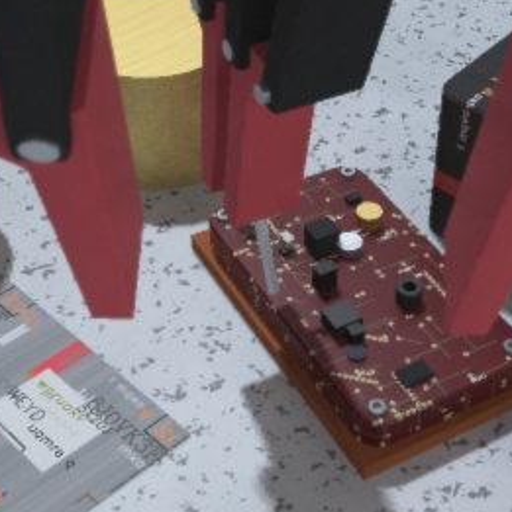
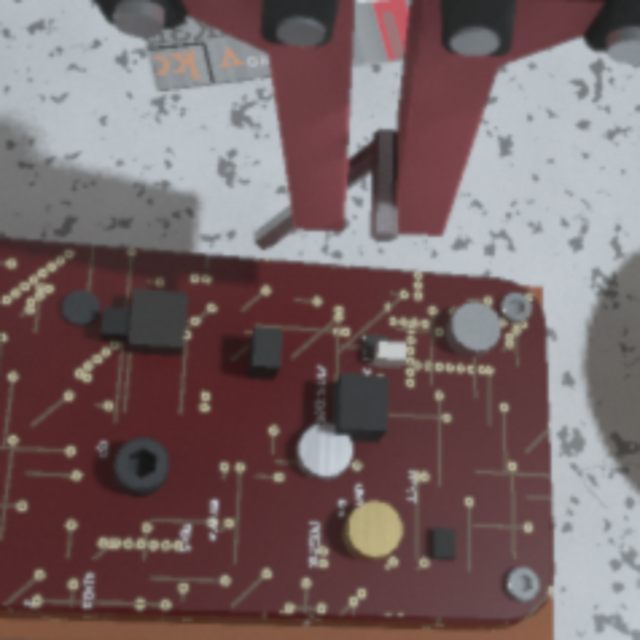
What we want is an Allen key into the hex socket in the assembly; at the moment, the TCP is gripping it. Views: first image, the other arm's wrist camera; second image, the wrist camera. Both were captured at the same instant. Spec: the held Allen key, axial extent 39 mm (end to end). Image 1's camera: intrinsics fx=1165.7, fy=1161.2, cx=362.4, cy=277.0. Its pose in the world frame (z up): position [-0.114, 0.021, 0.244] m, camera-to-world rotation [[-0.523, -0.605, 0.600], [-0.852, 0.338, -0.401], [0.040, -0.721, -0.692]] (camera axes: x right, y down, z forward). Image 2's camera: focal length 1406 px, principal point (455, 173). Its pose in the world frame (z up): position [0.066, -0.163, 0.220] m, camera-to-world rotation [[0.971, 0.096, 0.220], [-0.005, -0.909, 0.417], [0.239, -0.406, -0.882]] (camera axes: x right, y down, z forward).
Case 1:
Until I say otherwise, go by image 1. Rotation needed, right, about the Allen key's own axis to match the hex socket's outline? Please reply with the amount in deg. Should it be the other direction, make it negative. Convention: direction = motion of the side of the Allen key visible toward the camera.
1
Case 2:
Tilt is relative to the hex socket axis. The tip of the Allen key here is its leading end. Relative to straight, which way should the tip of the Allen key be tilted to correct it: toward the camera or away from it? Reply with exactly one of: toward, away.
away
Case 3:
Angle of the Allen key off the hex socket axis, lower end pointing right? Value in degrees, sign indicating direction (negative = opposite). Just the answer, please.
11
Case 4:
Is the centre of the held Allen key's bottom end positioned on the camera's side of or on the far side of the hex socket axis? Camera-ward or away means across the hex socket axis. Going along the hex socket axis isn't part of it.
camera's side
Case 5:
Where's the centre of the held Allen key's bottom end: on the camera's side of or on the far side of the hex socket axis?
camera's side
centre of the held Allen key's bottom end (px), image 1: (274, 291)
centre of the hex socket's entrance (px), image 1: (409, 286)
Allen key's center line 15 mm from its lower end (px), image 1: (264, 242)
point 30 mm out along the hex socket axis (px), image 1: (417, 203)
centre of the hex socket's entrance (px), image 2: (142, 462)
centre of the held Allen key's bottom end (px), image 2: (262, 240)
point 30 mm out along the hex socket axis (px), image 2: (153, 407)
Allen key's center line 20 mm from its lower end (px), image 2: (324, 192)
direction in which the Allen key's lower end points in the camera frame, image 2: [-0.54, 0.37, 0.76]
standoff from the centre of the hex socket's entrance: 1.7 mm
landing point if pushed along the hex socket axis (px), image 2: (261, 244)
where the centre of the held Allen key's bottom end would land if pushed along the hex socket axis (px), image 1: (274, 296)
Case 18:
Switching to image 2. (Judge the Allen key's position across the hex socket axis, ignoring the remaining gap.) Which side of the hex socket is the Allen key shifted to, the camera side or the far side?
The far side, 36.3 mm.
